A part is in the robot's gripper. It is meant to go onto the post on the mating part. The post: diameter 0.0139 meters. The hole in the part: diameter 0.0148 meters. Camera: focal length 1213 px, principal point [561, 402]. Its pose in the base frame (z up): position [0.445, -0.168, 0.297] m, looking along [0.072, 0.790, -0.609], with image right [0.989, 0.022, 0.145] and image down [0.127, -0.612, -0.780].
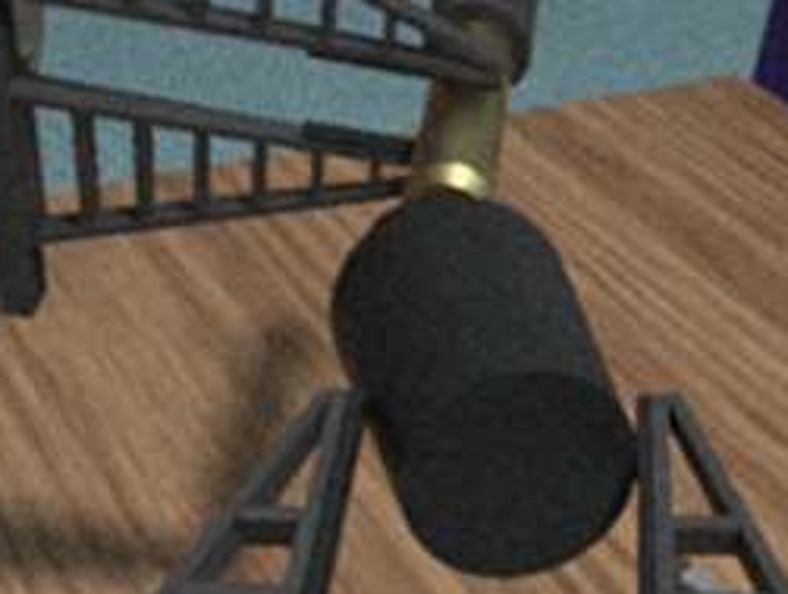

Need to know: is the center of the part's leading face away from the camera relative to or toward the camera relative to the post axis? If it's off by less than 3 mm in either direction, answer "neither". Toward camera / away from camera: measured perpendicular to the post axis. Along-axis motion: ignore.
neither
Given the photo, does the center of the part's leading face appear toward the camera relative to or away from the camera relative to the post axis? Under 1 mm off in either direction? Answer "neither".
neither
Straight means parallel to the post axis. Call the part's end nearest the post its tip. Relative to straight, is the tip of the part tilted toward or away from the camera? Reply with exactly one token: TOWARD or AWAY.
AWAY
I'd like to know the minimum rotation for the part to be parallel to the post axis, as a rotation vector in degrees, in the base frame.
[16, 2, -15]
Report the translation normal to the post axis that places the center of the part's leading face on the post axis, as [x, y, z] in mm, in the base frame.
[0.0, 0.0, -0.1]
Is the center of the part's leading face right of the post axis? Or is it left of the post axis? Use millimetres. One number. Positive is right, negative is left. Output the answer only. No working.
0.0
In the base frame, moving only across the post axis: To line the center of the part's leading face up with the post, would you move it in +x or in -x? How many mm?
0.0 mm
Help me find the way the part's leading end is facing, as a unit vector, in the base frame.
[-0.25, 0.95, -0.17]
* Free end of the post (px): [447, 210]
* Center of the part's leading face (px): [436, 273]
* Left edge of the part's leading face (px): [352, 264]
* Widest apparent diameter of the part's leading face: 168 px
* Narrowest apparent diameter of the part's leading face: 153 px
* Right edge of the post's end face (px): [479, 216]
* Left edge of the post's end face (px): [415, 204]
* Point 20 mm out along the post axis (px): [432, 293]
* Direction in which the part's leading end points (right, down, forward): [-0.25, -0.48, 0.84]
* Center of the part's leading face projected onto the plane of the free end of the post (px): [447, 209]
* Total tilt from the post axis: 21.7°
